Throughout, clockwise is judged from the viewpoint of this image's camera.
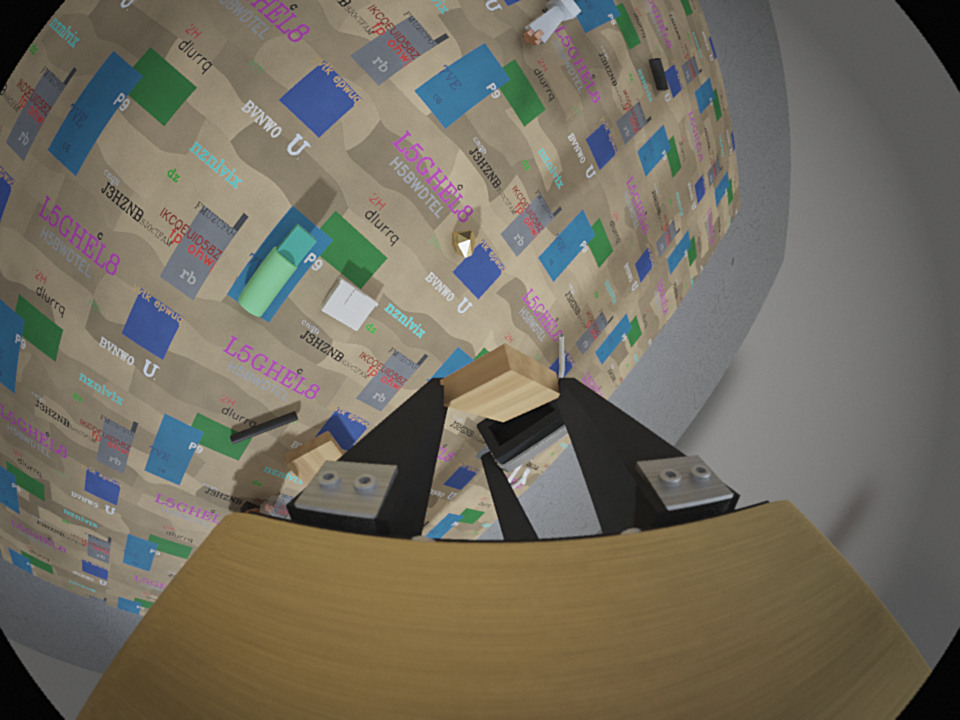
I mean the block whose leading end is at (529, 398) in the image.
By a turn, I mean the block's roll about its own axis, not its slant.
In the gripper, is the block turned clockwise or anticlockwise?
Anticlockwise
